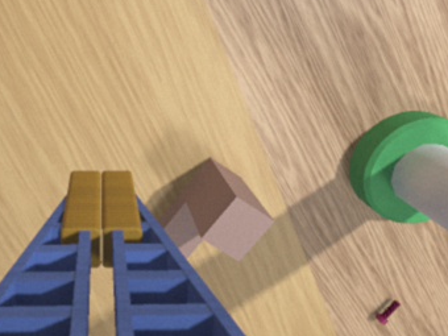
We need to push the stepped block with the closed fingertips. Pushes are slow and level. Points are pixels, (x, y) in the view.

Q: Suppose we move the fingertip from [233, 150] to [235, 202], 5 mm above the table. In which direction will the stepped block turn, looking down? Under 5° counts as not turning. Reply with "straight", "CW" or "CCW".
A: CW
